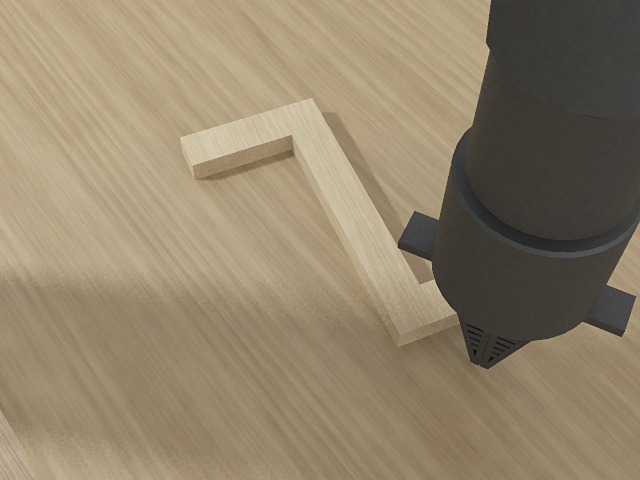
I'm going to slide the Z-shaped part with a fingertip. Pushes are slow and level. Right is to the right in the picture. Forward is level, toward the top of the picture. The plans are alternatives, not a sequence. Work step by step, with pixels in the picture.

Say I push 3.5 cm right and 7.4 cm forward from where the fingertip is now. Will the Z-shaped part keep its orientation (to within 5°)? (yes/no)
Center of mass: (351, 212)
Path: (483, 355) to (534, 234)
Looking along the push, its line passes 9.6 cm right of the center of mass.
Pushing on the right turns it counterclockwise.
Answer: no

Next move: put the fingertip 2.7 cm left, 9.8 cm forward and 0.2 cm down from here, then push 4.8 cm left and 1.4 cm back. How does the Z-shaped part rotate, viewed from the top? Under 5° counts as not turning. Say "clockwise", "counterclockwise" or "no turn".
Center of mass: (351, 212)
Path: (417, 199) to (331, 218)
The line of the push goes through the center of mass.
That leaves almost no lever to turn it.
Answer: no turn

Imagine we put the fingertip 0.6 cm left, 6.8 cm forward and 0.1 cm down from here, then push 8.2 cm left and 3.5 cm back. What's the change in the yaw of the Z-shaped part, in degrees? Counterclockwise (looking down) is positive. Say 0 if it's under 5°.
Center of mass: (351, 212)
Path: (458, 242) to (306, 297)
Looking along the push, its line passes 4.1 cm left of the center of mass.
Pushing on the left turns it clockwise.
Answer: -30

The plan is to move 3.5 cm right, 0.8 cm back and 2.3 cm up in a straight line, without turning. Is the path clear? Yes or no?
Path of the gripper's tip: (483, 355) to (567, 348)
Height above the table: 0.8 cm to 3.1 cm
Nothing is in the way.
Answer: Yes

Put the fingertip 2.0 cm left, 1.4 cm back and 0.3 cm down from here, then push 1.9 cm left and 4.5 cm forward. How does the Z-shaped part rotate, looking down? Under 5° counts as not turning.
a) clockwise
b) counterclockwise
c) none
Center of mass: (351, 212)
Path: (444, 382) to (400, 302)
The line of the push goes through the center of mass.
That leaves almost no lever to turn it.
Answer: c

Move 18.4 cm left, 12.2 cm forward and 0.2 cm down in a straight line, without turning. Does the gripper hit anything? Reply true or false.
Path of the gripper's tip: (483, 355) to (140, 162)
Height above the table: 0.8 cm to 0.6 cm
After 1.8 cm, a finger hits the Z-shaped part at (447, 316).
Answer: true

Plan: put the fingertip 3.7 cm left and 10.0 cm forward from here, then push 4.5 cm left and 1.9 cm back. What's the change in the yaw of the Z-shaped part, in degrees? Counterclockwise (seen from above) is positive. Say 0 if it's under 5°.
Center of mass: (351, 212)
Path: (399, 194) to (318, 222)
The line of the push goes through the center of mass.
That leaves almost no lever to turn it.
Answer: 0
